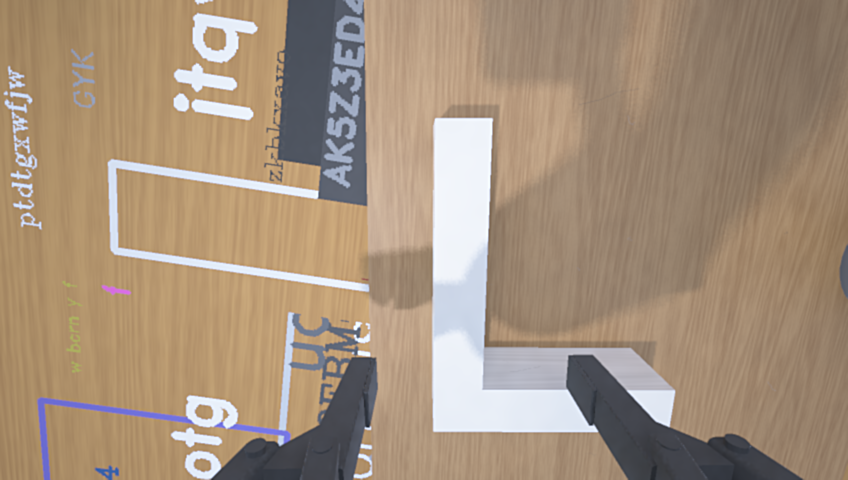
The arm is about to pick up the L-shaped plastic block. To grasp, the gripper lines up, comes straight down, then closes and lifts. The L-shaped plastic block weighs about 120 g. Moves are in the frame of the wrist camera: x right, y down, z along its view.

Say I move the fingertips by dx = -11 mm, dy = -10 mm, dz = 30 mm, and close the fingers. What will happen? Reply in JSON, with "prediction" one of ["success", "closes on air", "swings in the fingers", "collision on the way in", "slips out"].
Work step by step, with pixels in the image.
Open fingertips: (358, 323) and (512, 321)
Their height above the table: 21 mm
Way in: clear.
The fingers overlap it by 13 mm from their tips.
Width at the pads: 18 mm
Once gripped, the pads press on it head-on.
Weight: about 120 g
Center of mass: (498, 320), 19 mm horizontally from the middle of where it's gripped
The pads can hold that.
Answer: {"prediction": "success"}

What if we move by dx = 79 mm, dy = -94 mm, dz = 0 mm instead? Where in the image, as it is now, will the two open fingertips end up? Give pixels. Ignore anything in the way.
(609, 94) and (800, 91)

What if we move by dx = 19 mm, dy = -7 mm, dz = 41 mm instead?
(430, 325) and (574, 323)

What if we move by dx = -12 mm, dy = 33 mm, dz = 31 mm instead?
(356, 425) and (509, 424)

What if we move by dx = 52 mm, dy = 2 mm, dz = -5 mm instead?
(535, 384) and (733, 381)
